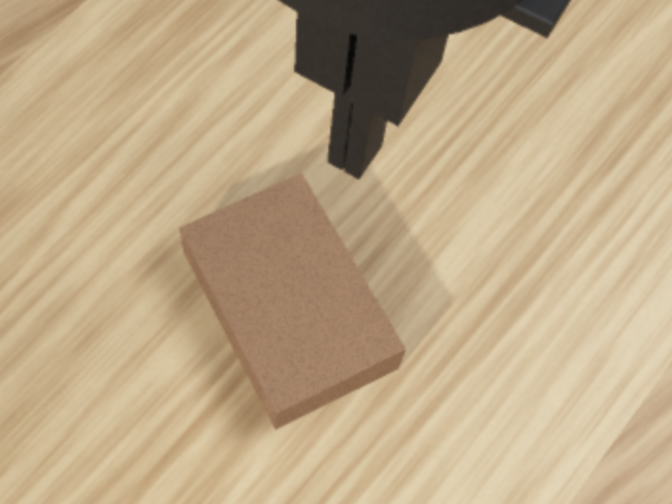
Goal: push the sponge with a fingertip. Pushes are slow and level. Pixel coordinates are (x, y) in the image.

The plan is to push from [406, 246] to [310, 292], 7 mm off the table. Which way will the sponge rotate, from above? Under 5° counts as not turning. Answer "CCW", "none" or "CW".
none
